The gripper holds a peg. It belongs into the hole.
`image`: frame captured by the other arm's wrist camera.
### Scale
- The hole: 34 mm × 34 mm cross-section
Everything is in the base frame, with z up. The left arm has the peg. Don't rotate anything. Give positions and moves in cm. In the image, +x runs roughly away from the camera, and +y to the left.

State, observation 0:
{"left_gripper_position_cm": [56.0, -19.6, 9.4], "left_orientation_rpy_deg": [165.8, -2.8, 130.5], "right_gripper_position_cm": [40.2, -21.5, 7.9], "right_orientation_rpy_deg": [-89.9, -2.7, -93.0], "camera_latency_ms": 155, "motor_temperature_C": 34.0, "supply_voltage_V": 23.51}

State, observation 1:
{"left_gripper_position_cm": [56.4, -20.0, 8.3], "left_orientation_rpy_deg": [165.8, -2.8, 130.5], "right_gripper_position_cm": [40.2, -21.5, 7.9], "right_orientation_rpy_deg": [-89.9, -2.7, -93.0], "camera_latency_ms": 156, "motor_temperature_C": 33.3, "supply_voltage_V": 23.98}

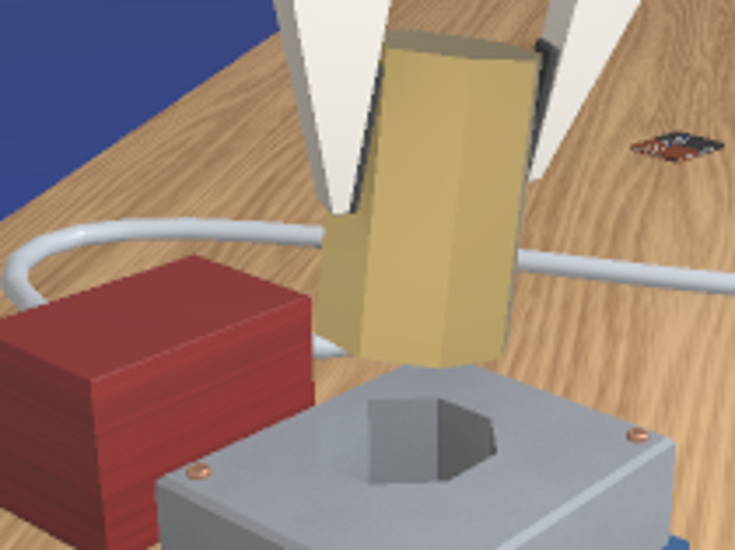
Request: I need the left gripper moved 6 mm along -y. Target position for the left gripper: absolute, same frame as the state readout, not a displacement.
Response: [56.4, -20.6, 8.3]
